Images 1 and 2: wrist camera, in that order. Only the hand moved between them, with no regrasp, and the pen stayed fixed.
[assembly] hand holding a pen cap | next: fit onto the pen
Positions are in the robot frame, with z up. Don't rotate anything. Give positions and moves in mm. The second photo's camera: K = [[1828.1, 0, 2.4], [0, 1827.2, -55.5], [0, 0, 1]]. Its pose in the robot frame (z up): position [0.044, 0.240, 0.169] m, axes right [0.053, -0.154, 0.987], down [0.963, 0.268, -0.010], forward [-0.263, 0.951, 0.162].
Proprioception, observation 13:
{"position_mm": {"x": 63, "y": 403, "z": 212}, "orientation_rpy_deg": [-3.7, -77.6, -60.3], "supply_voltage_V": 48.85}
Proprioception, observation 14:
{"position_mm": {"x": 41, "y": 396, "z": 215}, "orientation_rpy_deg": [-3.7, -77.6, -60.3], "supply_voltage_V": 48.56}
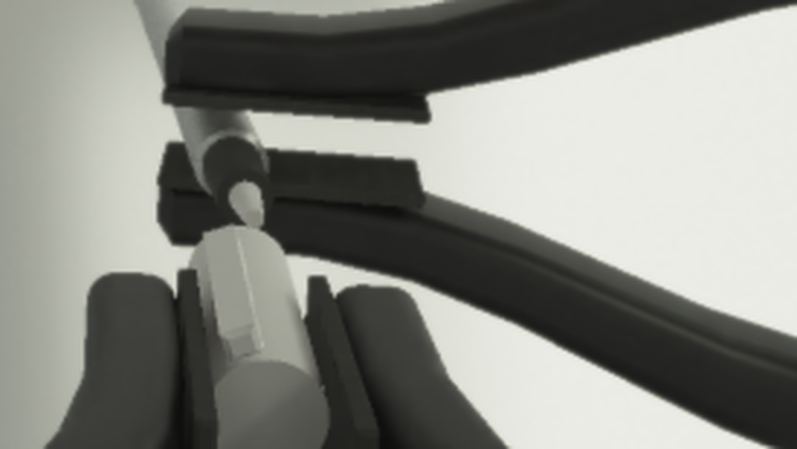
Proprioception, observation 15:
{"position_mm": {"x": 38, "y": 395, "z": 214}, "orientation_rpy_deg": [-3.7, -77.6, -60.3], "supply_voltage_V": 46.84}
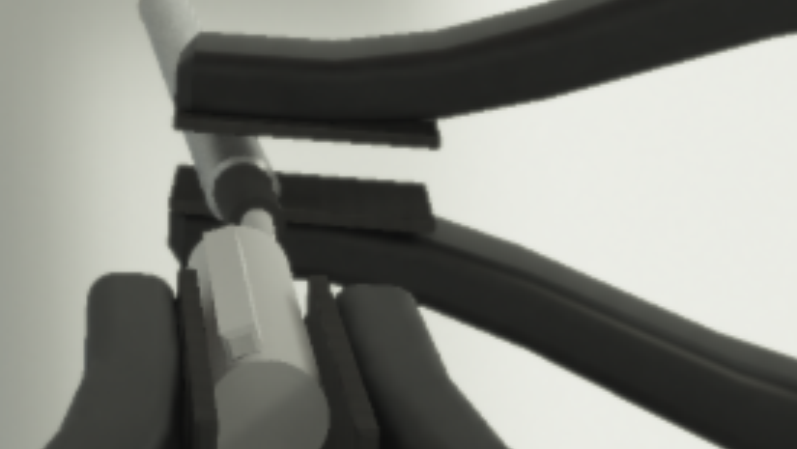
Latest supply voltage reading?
46.84 V
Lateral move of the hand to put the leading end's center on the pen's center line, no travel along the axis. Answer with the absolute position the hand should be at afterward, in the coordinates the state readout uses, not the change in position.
{"x": 40, "y": 395, "z": 219}
